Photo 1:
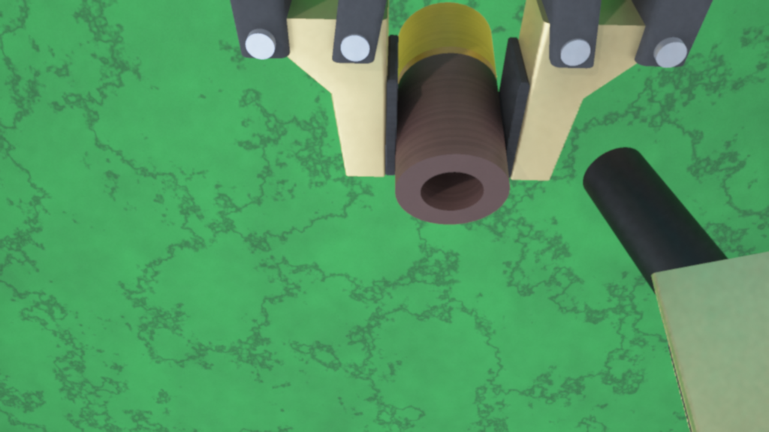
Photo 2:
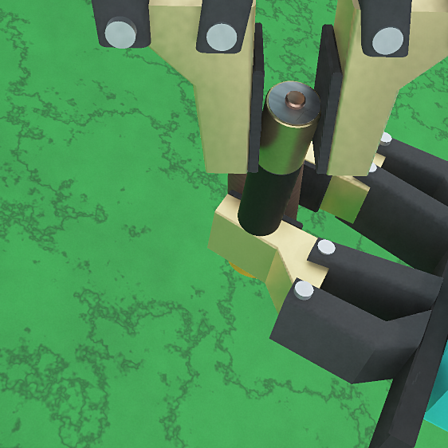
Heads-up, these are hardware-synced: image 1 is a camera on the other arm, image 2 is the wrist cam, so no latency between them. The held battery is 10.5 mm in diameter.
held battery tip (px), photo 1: (611,171)
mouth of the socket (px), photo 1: (452,192)
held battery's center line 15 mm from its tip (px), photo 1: (657,232)
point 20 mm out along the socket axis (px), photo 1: (456,288)
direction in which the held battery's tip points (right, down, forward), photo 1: [-0.19, -0.67, 0.72]
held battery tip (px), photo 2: (259,217)
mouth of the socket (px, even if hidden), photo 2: (266,150)
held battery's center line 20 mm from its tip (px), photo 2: (272,173)
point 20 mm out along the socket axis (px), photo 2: (271,88)
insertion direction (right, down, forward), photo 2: [-0.02, 0.69, 0.72]
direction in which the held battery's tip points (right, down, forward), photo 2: [-0.11, 0.46, 0.88]
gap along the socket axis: 2.2 mm
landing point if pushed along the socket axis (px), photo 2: (258,223)
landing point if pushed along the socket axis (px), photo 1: (609,161)
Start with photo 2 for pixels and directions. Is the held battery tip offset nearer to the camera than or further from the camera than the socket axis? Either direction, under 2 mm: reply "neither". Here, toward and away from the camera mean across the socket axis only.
nearer
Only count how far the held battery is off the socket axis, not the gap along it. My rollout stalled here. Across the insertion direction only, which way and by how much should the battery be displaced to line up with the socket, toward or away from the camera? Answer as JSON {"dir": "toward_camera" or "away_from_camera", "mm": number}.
{"dir": "away_from_camera", "mm": 27.4}
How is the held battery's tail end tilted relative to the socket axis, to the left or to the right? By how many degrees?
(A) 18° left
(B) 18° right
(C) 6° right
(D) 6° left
C
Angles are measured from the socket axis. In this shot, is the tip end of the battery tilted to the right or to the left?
It's tilted to the left.
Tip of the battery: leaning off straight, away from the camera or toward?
Away
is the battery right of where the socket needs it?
no
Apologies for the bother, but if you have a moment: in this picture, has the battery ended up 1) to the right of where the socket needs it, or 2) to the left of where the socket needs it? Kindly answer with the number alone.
2
